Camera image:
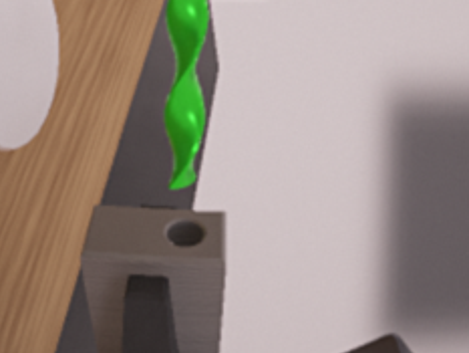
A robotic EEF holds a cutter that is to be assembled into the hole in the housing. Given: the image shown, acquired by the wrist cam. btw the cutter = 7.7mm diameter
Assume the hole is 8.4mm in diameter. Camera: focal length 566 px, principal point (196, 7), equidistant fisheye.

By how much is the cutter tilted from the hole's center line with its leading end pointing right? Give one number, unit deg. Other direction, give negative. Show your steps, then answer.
Leading end at (182, 181)
30 mm back along its center line: (186, 32)
If it were straight, that would be at (182, 45)
The difference has a component of 4.0 px right
At about 5.67 px/mm, that's 4.0 / 5.67 = 0.7 mm
Its back end leans asin(0.7 / 30) = 1° that way, so its leading end points left
Answer: -1

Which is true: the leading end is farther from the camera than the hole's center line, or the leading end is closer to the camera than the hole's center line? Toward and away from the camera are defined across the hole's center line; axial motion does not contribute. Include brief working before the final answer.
Leading end at (182, 181), hole at (185, 232)
Gap along the axis ≈ 19.3 mm
Pushed straight in, it lands at (182, 248)
Its miss has a component of 16.1 px closer to the camera
Scale that way ≈ 3.19 px/mm
Offset = 16.1 / 3.19 = 5.0 mm
Answer: Closer

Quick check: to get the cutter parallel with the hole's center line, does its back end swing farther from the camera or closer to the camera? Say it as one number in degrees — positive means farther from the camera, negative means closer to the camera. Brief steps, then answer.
If it were straight, the cutter would be seen about 50° from end-on
It's seen about 64° from end-on
Its back end leans 64 - 50 = 14° farther from the camera, so its leading end points closer to the camera
Answer: -14

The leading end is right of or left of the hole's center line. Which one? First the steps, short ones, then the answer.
Leading end at (182, 181), hole at (185, 232)
Gap along the axis ≈ 19.3 mm
Pushed straight in, it lands at (182, 248)
Its miss has a component of 3.1 px left
Scale that way ≈ 4.55 px/mm
Offset = 3.1 / 4.55 = 0.7 mm
Answer: Left
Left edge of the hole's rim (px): (166, 232)
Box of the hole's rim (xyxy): [166, 219, 204, 245]
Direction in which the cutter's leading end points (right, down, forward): [-0.03, 0.99, 0.14]
